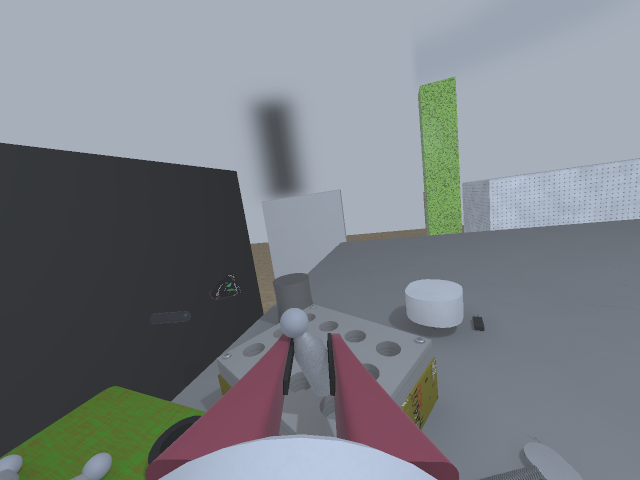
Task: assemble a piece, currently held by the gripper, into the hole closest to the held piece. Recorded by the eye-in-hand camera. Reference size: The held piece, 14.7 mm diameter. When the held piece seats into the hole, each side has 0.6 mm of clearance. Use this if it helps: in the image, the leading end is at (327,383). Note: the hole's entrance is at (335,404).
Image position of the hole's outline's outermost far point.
(333,392)
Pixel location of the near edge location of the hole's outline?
(337,419)
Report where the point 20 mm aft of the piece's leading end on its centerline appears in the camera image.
(309,349)
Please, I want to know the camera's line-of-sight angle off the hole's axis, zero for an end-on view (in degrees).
45.8
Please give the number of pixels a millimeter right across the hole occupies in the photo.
2.0
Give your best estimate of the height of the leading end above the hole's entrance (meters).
0.0129
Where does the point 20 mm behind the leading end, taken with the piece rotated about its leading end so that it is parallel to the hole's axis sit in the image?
(322,346)
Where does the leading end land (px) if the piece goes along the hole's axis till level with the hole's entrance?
(331,406)
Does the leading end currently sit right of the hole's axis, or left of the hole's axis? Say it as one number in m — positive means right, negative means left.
-0.0022
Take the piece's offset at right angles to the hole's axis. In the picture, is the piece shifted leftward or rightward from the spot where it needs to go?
It's shifted leftward.
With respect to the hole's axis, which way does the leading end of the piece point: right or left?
Right
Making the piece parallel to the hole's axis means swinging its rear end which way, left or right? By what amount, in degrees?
18.4° right
